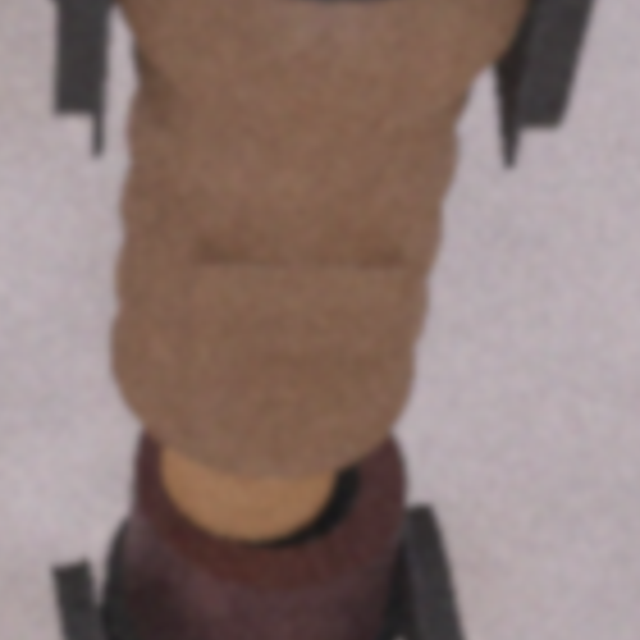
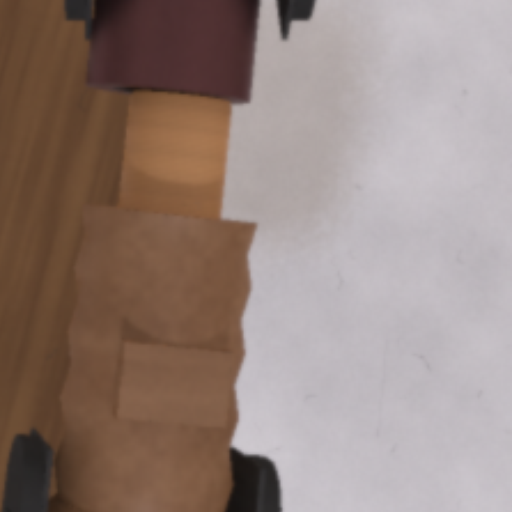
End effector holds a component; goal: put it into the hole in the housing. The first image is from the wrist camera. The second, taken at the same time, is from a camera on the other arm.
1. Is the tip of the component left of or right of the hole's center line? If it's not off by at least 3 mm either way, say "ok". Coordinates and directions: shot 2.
ok

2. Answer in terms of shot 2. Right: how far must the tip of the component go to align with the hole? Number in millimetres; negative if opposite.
-1.6

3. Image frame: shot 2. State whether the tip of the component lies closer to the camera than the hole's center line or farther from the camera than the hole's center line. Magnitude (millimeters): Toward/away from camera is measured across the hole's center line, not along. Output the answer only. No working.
Farther, 0.4 mm

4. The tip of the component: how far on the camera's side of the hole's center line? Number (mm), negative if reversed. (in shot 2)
-0.4

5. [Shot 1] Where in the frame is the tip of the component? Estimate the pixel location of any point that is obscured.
(246, 470)

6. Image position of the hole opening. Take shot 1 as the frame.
(270, 472)

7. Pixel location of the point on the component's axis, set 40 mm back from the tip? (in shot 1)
(300, 75)

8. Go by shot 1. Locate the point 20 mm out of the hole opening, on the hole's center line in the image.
(297, 290)

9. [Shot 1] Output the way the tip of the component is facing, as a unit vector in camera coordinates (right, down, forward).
[-0.03, 0.66, 0.75]

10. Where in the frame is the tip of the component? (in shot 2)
(181, 96)

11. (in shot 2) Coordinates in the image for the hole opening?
(167, 93)

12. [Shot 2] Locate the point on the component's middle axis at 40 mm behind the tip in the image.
(144, 455)

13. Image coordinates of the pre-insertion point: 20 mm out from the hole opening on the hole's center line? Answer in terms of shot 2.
(149, 271)

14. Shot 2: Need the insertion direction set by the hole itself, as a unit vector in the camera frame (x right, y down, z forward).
[0.11, -0.99, 0.10]

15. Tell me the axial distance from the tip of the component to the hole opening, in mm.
0.1 mm

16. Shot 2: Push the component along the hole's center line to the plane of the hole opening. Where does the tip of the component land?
(181, 95)

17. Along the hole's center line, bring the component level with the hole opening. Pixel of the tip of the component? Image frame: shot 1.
(246, 471)
